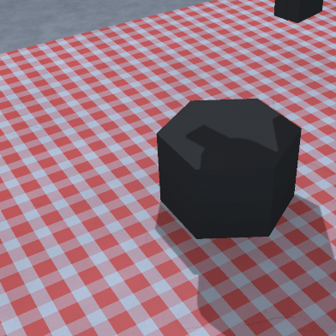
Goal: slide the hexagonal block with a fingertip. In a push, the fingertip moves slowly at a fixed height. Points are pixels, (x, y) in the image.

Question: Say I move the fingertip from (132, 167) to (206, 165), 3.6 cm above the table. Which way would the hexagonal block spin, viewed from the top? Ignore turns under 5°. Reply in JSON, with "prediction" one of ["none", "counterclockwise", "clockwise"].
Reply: {"prediction": "counterclockwise"}
